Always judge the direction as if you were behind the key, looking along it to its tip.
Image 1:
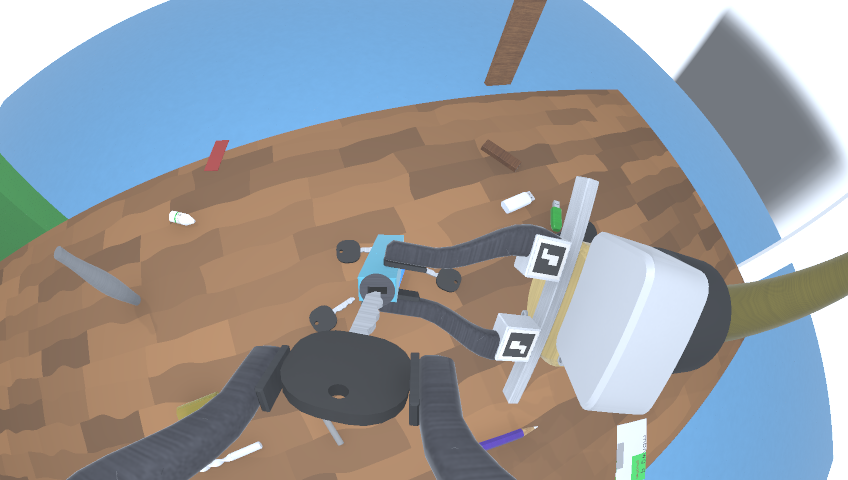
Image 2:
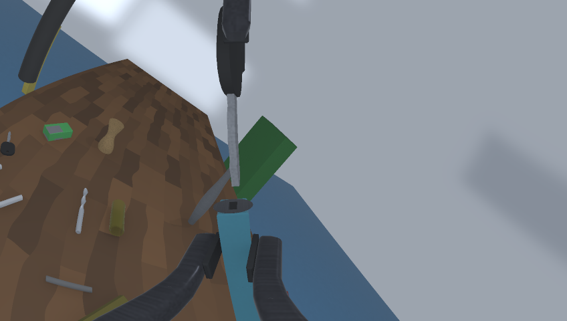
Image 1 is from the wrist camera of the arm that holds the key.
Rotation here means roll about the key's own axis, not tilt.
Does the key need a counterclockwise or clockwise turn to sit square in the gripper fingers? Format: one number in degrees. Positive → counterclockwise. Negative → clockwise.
8
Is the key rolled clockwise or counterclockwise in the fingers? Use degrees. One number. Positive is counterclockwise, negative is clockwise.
-8
